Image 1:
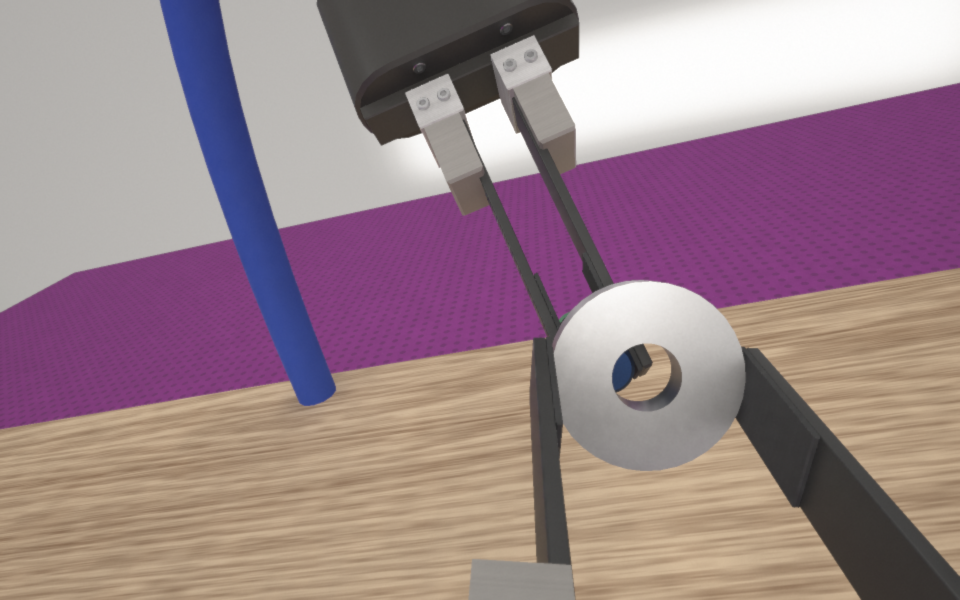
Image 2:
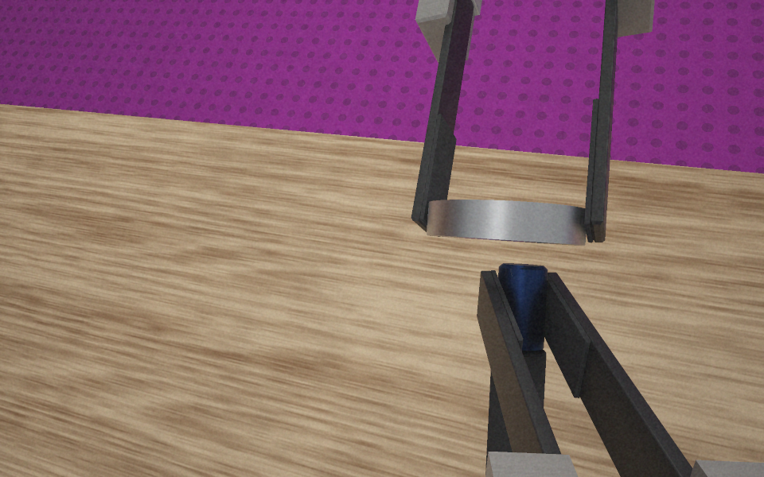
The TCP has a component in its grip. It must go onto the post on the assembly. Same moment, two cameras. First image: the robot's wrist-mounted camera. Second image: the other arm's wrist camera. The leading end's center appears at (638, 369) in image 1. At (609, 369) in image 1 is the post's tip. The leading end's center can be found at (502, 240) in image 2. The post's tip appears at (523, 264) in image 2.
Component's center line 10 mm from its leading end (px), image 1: (645, 376)
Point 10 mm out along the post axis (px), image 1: (615, 376)
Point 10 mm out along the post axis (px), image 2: (524, 234)
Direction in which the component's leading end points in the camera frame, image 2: [-0.07, 1.00, 0.02]
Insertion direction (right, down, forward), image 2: [-0.05, 1.00, 0.01]
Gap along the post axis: 8 mm
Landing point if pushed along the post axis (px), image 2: (501, 263)
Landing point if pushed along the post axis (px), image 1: (632, 364)
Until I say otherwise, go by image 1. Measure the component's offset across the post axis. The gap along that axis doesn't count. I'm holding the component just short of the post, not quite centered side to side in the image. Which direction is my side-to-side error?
Rightward.
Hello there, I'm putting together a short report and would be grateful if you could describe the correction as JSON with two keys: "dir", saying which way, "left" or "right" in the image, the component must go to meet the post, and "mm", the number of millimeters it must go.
{"dir": "left", "mm": 7}
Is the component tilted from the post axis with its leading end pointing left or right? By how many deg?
Right, 1°
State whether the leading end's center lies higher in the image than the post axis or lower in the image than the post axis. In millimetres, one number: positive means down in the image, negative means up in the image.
-2
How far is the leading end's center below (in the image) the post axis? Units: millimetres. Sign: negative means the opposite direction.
-2
